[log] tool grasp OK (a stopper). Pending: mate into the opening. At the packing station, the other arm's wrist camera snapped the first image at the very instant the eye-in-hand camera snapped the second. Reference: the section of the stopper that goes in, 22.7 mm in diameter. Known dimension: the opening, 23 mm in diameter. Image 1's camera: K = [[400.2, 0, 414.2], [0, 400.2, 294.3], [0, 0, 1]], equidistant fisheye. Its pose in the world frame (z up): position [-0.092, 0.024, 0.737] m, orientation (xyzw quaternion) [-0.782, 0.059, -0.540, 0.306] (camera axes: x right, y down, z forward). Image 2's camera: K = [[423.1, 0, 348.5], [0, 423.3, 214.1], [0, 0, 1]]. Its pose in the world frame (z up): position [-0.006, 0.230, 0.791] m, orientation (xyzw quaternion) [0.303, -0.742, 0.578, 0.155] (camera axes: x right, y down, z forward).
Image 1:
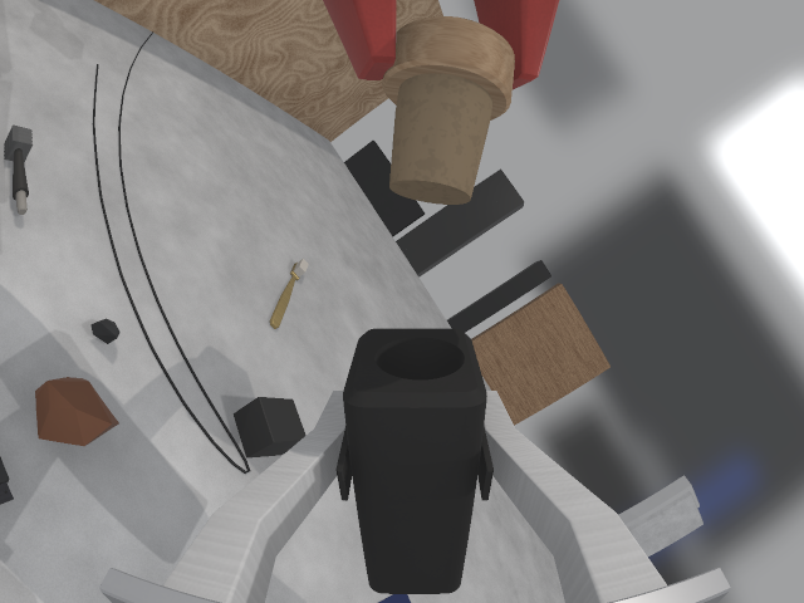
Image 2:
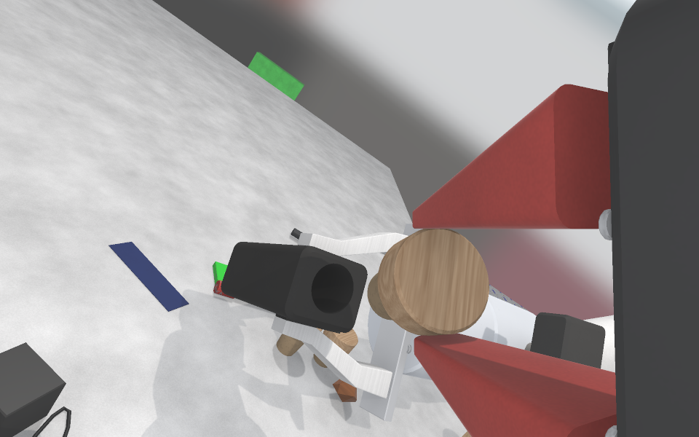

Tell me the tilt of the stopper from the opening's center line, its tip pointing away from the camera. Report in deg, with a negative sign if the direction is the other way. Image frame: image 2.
18.8

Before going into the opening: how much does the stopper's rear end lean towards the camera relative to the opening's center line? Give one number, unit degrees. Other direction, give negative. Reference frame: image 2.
18.8

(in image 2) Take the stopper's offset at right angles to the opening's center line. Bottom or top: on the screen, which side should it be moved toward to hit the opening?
bottom

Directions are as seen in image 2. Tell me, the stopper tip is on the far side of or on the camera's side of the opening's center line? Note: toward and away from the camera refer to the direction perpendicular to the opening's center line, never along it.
camera's side

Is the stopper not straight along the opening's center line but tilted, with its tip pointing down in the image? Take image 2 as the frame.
yes
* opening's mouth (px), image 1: (419, 356)
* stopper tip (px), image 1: (430, 193)
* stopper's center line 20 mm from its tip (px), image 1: (442, 115)
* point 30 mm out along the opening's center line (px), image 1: (420, 240)
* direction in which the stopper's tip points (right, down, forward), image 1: [-0.16, 0.99, 0.00]
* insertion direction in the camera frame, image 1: [0.00, 0.94, 0.33]
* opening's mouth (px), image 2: (333, 288)
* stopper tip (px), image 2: (390, 294)
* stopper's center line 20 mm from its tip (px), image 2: (414, 287)
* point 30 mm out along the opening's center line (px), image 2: (373, 297)
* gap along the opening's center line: 4.08 cm
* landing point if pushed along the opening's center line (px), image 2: (332, 283)
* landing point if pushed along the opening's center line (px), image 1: (428, 354)

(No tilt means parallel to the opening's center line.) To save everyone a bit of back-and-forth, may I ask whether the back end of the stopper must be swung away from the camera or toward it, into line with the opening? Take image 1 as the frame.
Toward

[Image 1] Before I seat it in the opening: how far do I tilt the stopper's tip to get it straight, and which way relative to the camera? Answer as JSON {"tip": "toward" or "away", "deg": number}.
{"tip": "away", "deg": 19.9}
